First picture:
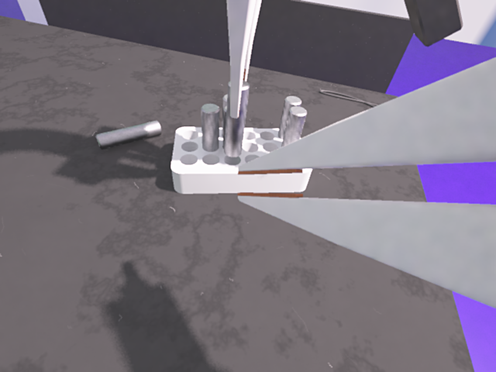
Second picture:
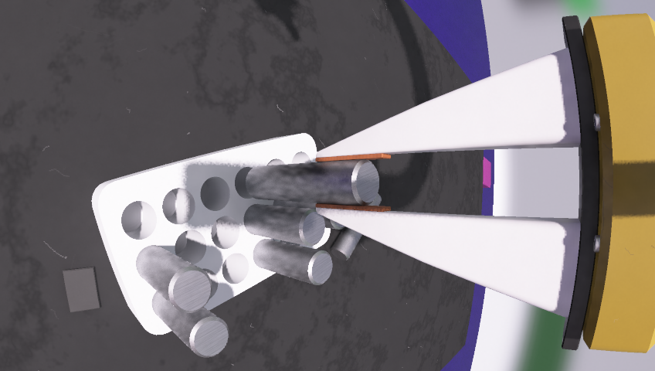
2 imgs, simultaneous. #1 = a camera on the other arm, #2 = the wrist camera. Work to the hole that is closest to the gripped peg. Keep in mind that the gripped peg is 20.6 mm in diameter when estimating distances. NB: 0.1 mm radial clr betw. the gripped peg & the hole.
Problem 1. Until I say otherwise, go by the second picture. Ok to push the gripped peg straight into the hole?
Yes. It's lined up and straight, so slide it straight in.
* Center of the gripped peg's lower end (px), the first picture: (232, 152)
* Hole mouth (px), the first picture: (232, 159)
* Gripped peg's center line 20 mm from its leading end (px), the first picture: (234, 138)
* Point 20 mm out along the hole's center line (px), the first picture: (233, 146)
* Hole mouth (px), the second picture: (248, 182)
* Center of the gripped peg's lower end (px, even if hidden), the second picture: (258, 182)
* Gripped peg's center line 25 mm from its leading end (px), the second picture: (283, 182)
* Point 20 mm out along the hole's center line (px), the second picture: (266, 182)
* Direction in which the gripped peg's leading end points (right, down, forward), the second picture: [-0.74, -0.01, 0.68]
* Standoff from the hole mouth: 11.1 mm
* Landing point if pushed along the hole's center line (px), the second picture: (248, 182)
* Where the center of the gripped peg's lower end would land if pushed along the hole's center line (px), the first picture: (232, 159)
